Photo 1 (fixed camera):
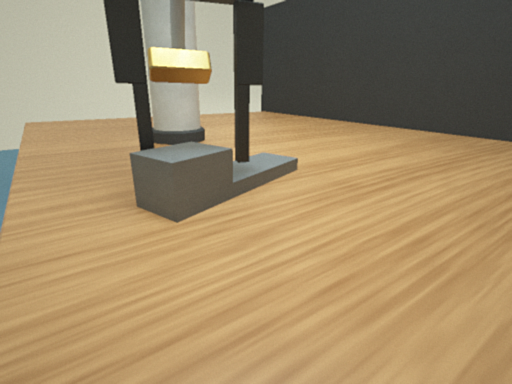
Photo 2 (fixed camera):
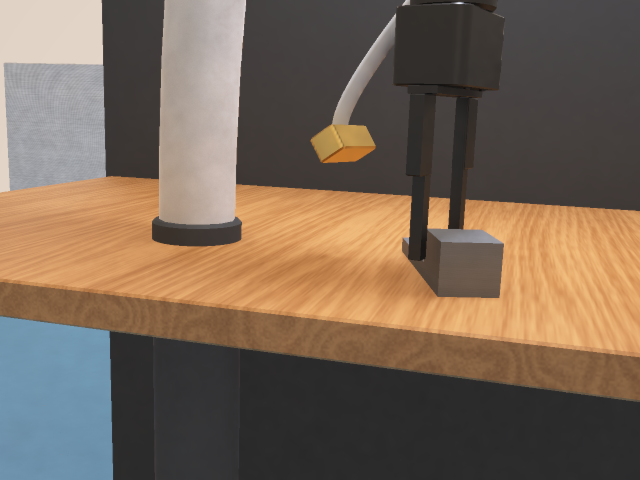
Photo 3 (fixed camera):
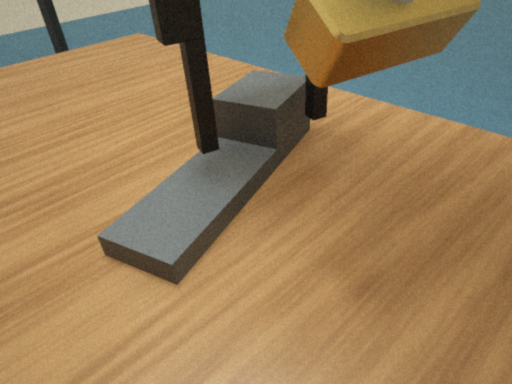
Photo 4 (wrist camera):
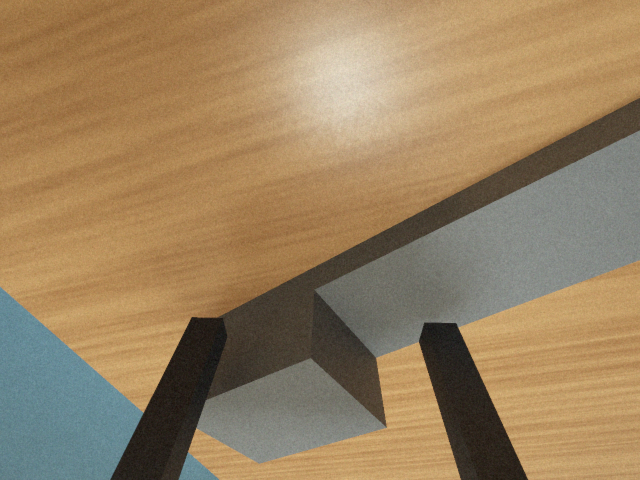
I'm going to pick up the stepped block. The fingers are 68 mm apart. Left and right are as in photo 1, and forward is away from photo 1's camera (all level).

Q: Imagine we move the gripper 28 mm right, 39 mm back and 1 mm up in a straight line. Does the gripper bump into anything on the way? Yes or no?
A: Yes
